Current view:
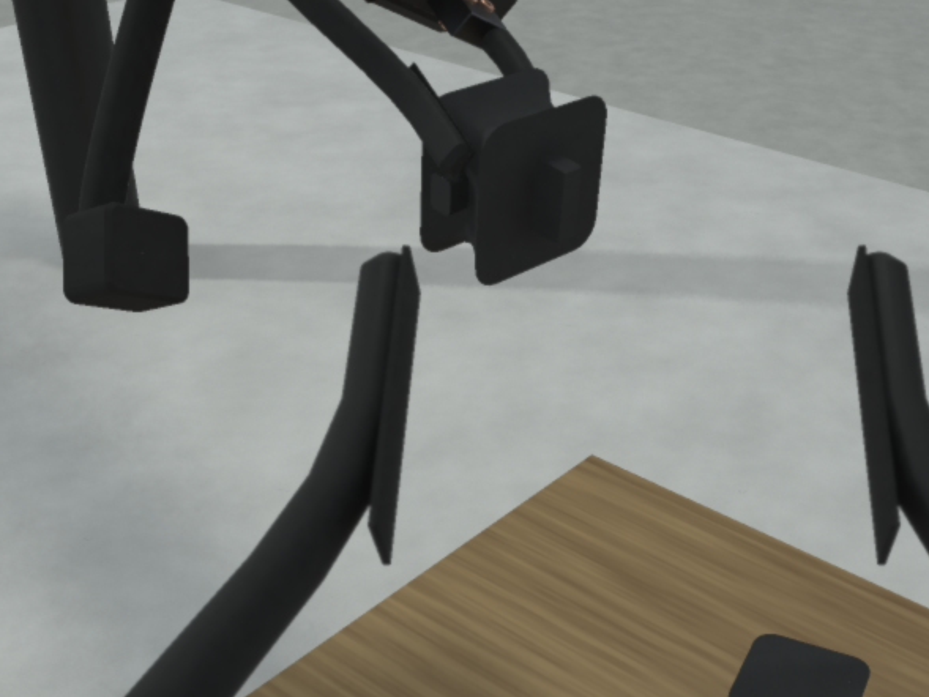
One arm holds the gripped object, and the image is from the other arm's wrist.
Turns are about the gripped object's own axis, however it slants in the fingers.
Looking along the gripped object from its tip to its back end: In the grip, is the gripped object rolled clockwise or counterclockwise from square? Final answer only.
counterclockwise
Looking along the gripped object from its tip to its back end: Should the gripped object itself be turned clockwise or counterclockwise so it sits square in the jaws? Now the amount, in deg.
clockwise, 29°
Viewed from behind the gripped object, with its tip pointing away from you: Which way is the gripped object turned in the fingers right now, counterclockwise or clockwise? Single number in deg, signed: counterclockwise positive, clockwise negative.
-29
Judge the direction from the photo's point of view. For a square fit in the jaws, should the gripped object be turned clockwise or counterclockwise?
clockwise
